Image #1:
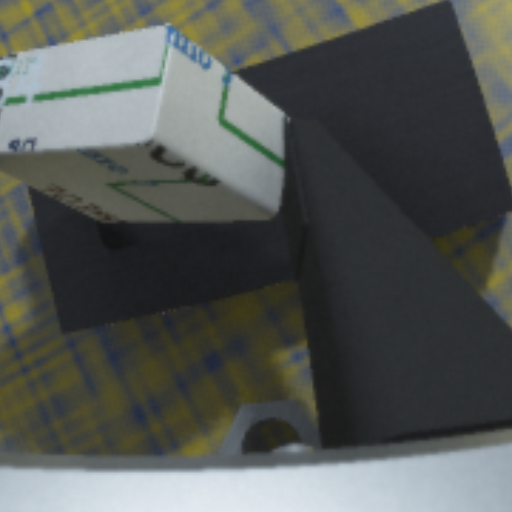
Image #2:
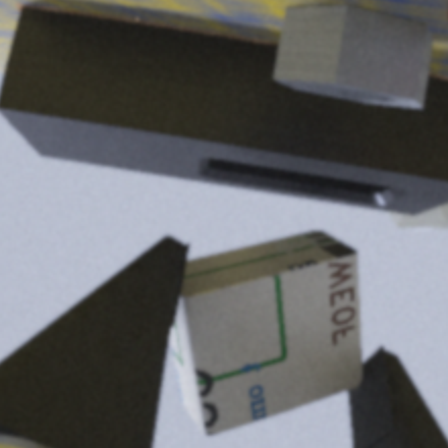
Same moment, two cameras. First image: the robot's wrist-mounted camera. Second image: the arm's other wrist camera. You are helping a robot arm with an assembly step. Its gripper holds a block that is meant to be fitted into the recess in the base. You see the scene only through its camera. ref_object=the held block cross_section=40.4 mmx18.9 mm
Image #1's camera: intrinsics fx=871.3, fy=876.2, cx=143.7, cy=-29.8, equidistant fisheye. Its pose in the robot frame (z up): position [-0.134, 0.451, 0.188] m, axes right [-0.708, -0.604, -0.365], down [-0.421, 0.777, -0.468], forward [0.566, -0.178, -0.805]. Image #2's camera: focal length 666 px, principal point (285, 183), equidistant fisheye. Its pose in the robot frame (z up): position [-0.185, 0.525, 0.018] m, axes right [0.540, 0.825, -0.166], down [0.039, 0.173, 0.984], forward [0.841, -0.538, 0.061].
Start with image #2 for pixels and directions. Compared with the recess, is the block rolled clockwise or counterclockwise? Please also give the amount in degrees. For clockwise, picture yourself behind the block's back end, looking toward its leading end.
Clockwise, 17°

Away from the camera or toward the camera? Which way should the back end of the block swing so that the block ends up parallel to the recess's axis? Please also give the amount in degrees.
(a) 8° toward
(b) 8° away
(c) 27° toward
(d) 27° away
c

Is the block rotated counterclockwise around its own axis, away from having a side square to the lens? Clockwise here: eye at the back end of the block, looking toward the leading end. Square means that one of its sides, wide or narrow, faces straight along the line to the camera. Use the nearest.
No

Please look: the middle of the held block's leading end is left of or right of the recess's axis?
Left

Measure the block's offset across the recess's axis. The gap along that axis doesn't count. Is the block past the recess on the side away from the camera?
No

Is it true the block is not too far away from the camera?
Yes

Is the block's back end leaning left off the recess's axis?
No
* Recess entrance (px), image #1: (181, 181)
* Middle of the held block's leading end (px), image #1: (190, 172)
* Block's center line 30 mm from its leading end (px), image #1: (79, 105)
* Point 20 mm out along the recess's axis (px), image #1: (151, 179)
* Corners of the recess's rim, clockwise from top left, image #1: (78, 161), (265, 105), (292, 201), (100, 253)
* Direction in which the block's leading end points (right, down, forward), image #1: [0.62, 0.50, 0.61]
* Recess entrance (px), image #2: (299, 183)
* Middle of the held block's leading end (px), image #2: (258, 259)
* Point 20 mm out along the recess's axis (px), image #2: (288, 273)
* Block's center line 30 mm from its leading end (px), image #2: (270, 377)
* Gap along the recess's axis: 18.0 mm
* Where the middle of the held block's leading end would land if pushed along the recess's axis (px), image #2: (269, 178)
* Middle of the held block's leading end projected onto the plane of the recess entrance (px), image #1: (214, 175)

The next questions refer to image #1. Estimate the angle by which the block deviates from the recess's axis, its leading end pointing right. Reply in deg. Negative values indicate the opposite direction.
21

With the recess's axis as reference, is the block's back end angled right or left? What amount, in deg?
Left, 21°
